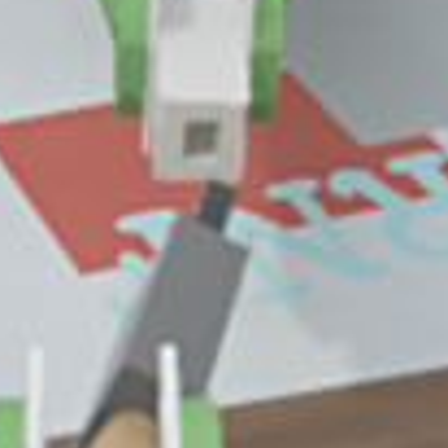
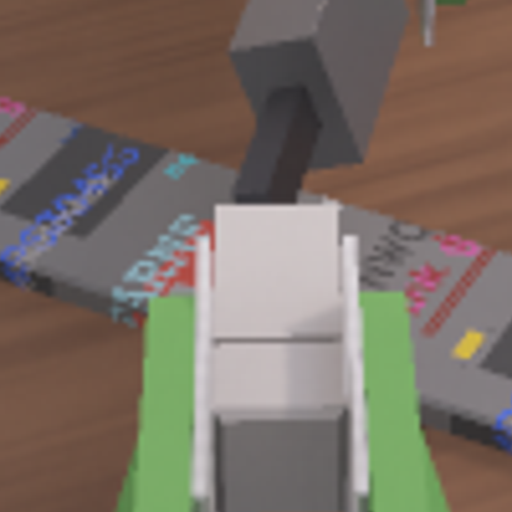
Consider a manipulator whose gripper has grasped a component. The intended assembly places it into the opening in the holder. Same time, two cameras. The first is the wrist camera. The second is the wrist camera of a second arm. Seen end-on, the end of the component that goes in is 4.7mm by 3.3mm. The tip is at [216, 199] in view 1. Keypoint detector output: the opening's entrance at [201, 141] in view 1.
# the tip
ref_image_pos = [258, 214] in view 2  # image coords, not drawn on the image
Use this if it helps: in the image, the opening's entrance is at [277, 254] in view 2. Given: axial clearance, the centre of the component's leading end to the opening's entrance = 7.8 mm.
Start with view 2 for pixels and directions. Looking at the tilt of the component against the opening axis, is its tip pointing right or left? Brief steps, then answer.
Tip at [258, 214]
30 mm back along its center line: [330, 12]
If it were straight, that would be at [256, 12]
The difference has a component of 73.3 px right
At about 10.7 px/mm, that's 73.3 / 10.7 = 6.9 mm
Its rear end leans asin(6.9 / 30) = 13° that way, so its tip points left
Answer: left
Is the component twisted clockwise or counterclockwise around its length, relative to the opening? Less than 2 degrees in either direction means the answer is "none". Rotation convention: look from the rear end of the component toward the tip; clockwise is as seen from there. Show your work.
Across its tip, its midline runs from [240, 216] to [276, 211]
Matched to the opening, that would run from [239, 211] to [277, 216]
So it's rolled about 19° clockwise
Answer: clockwise
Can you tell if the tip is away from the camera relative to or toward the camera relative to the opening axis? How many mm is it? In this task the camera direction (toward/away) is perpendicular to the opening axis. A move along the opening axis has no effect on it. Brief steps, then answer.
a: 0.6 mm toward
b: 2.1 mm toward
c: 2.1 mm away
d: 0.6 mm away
View 2: tip at [258, 214], opening at [277, 254]
View 1: tip at [216, 199], opening at [201, 141]
Let g be the gap along the axis, d the offset away from view 2's camera, and s the offset to the right in view 2
s ≈ -1.5 mm
In view 2 it looks 3.4 mm out along the axis: 0.64 g - 0.77 d = 3.4
In view 1 it looks 6.2 mm out along the axis: 0.55 g + 0.83 d - 0.09 s = 6.2
Solving: g = 7.8 mm, d = 2.1 mm
Answer: c
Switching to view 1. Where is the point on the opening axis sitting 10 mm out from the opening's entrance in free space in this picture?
[204, 194]
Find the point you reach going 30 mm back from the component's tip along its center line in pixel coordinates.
[154, 374]
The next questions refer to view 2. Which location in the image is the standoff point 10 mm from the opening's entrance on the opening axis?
[275, 178]
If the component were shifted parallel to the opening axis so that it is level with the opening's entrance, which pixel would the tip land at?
[258, 274]
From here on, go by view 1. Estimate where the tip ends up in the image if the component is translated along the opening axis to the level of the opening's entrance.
[213, 157]
